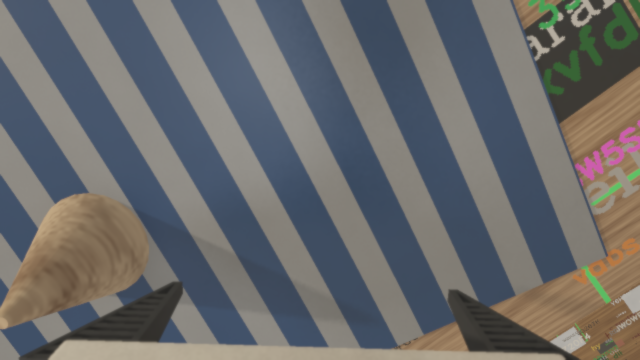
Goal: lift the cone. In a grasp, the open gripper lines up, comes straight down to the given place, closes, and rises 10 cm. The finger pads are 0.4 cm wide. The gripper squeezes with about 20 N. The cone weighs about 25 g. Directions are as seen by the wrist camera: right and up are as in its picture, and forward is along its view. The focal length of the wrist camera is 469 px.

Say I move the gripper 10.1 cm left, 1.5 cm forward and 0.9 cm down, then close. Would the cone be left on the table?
No.
